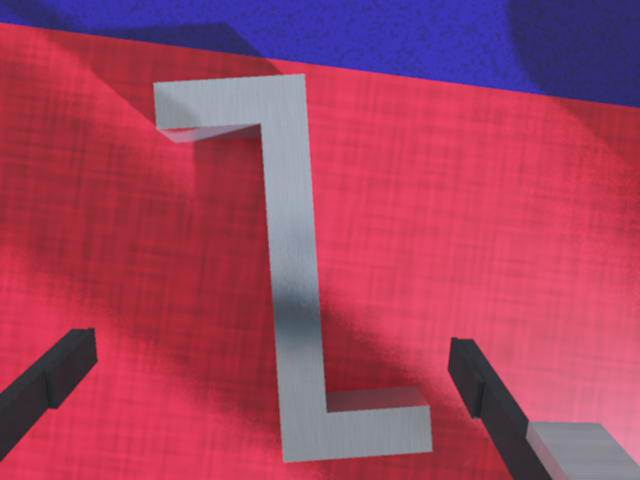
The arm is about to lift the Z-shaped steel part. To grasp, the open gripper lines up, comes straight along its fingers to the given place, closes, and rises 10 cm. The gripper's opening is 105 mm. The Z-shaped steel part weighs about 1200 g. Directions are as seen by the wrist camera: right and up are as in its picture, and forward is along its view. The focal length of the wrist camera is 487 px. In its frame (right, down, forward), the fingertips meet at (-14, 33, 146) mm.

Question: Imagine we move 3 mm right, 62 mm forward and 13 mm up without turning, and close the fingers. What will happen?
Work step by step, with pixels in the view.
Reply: Open fingertips: (171, 283) and (417, 289)
Their height above the table: 34 mm
Way in: clear.
Between the pads: nothing. They close 4 mm short of it.
Answer: The fingers miss it, and close on air.

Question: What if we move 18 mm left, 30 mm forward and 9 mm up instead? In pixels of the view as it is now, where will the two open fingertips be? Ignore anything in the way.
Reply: (85, 301) and (377, 309)

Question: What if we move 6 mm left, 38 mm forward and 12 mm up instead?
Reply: (127, 290) and (407, 298)
